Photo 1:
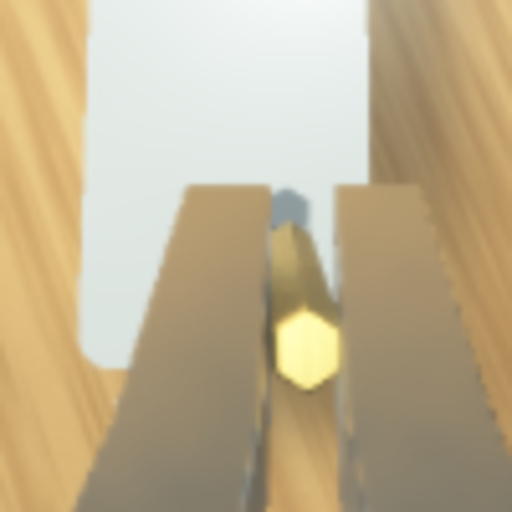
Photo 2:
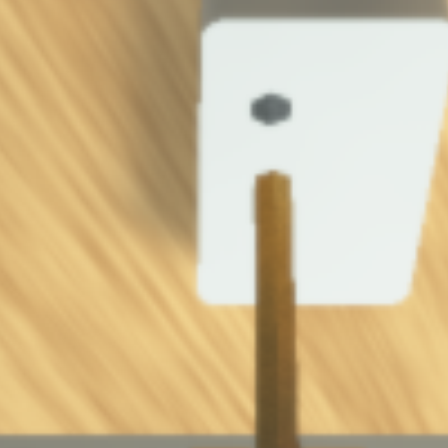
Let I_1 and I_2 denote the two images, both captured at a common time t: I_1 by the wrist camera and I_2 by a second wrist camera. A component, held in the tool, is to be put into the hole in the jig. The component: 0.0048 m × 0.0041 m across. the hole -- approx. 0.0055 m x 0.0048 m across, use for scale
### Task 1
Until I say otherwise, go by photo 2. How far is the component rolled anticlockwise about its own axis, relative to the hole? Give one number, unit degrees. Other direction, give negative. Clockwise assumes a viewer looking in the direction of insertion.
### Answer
0.0
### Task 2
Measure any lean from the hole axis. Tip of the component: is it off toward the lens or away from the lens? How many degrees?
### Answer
Toward the lens, 5.0°
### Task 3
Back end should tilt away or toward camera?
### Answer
toward
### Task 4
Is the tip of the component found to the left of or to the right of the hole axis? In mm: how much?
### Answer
0 mm
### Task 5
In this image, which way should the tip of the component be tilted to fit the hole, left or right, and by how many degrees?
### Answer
Left, 1.9 degrees
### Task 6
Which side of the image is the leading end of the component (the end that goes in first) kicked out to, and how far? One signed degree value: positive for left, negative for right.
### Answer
-1.9°
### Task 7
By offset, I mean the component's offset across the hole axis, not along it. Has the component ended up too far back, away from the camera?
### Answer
No
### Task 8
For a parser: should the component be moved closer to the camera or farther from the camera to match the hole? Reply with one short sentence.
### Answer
It should be moved farther from the camera.
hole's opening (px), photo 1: (286, 215)
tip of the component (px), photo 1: (289, 248)
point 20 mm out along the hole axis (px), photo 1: (284, 256)
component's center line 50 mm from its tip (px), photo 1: (303, 327)
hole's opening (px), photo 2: (271, 109)
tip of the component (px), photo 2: (272, 181)
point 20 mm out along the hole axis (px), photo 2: (278, 234)
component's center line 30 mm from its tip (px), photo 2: (276, 413)
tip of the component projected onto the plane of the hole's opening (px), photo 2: (268, 105)
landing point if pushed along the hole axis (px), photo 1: (290, 223)
